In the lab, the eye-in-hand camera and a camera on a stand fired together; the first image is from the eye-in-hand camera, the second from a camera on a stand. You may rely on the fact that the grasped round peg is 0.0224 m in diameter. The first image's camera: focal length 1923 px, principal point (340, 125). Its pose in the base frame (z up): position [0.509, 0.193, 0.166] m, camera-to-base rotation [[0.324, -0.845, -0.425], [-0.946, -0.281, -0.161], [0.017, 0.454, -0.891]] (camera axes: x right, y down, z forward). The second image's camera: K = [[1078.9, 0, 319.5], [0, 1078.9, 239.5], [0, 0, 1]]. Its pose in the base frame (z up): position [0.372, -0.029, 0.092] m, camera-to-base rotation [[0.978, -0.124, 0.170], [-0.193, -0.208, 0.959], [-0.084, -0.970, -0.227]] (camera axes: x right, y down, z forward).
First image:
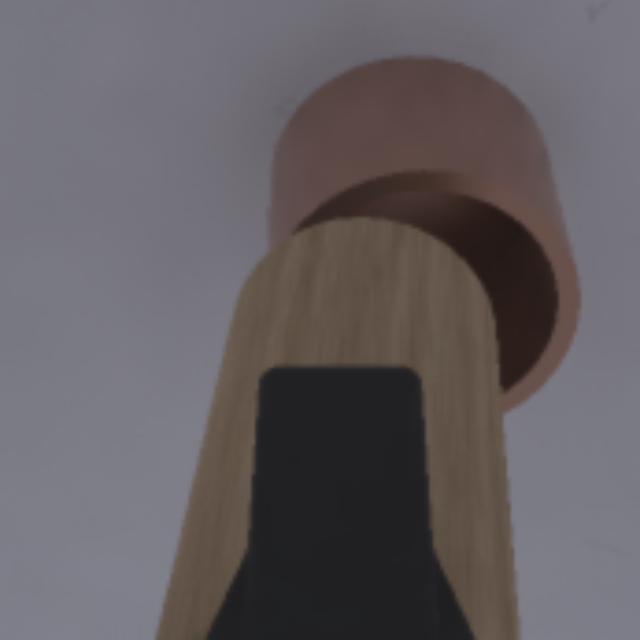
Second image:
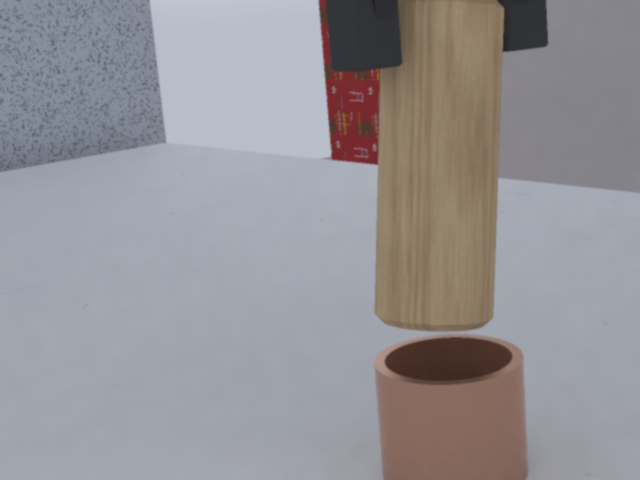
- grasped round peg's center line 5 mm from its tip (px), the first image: (361, 358)
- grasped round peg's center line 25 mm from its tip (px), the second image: (437, 190)
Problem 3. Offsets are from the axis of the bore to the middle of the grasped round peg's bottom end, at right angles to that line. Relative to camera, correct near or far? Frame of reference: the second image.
Near
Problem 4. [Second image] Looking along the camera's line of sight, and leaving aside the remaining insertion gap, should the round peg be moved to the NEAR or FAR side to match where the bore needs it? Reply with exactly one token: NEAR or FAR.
NEAR
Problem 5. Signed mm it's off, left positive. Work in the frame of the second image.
2.3 mm
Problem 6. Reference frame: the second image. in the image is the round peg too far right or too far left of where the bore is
too far left
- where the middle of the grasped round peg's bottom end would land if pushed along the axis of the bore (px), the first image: (361, 299)
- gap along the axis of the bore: 5.5 mm
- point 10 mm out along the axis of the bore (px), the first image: (430, 372)
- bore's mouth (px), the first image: (423, 307)
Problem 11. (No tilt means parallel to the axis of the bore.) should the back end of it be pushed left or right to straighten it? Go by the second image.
left
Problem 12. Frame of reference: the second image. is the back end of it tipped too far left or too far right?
right
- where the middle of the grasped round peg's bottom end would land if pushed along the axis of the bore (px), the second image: (435, 349)
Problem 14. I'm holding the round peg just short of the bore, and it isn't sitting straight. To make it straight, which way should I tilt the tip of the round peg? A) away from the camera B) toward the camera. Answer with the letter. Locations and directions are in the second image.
A
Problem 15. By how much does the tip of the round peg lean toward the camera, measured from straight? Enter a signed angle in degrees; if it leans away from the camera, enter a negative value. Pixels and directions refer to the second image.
8°
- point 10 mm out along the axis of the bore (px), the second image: (444, 306)
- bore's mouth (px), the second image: (448, 357)
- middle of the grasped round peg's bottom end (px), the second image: (433, 322)
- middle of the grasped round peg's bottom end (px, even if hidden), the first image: (363, 333)
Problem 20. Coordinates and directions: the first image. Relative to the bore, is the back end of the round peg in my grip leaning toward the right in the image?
No
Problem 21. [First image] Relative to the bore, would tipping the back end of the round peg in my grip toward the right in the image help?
Yes
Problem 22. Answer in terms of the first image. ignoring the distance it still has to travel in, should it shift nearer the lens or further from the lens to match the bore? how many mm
further from the lens, 1.4 mm
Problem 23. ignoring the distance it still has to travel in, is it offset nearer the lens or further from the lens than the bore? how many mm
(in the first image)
nearer the lens, 1.4 mm
